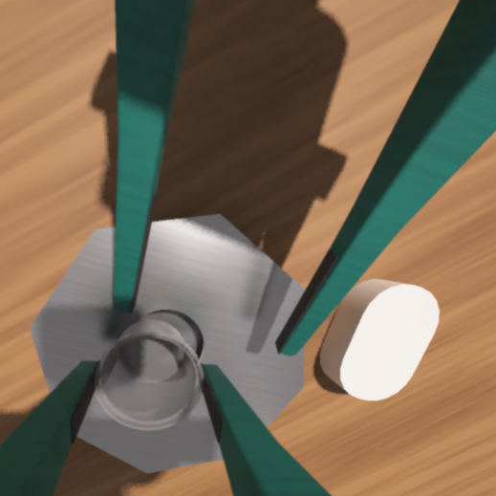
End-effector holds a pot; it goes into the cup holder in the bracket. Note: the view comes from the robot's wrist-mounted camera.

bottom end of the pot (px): [151, 352]
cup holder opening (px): [166, 347]
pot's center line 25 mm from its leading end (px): [150, 378]
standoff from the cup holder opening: 1.4 mm
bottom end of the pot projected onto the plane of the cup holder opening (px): [151, 351]
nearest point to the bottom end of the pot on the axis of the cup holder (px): [166, 348]

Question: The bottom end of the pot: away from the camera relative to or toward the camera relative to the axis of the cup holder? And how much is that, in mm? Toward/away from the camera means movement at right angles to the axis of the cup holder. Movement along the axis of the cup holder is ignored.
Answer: away, 1.9 mm
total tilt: 0.0°
